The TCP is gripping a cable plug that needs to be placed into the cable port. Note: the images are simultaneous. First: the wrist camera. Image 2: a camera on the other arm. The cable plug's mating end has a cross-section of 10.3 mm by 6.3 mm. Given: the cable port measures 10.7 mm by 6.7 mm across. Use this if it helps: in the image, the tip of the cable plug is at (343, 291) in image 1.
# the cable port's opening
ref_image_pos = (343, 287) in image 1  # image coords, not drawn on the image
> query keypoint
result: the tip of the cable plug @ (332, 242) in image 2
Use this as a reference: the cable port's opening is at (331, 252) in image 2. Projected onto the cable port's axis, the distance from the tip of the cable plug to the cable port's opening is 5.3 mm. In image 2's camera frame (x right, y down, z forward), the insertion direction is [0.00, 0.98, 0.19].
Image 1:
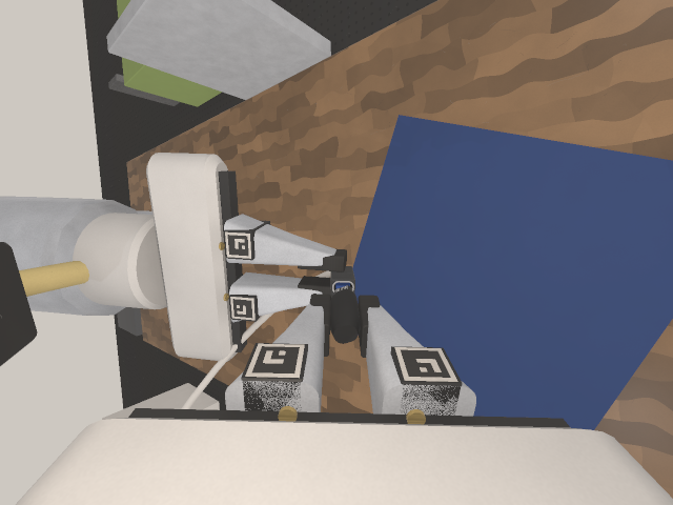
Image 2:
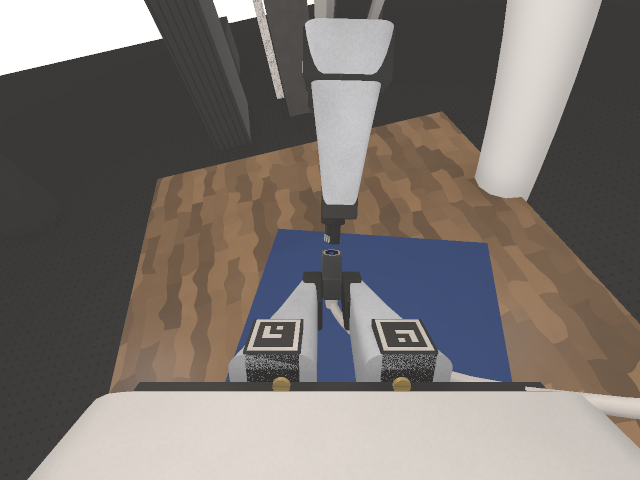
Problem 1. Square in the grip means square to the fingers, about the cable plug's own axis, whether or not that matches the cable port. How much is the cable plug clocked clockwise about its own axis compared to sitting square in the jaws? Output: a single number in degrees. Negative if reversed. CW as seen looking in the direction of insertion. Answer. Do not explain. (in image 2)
-22

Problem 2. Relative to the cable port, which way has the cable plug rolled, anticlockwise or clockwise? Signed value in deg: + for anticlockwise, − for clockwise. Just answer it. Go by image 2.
21

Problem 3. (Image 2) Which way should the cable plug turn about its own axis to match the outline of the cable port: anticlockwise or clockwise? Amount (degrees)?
Clockwise, 21 deg

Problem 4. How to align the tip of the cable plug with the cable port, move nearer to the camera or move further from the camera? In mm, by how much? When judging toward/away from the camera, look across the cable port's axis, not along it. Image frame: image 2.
0 mm
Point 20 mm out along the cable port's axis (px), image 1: (345, 303)
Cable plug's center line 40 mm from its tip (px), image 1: (345, 333)
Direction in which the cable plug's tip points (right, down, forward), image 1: [0.00, -0.32, 0.95]
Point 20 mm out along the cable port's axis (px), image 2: (332, 213)
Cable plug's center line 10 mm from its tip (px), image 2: (332, 223)
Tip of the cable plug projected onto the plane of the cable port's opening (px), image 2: (332, 252)
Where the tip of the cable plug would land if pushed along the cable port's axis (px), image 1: (343, 287)

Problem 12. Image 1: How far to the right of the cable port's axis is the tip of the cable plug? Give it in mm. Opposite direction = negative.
0
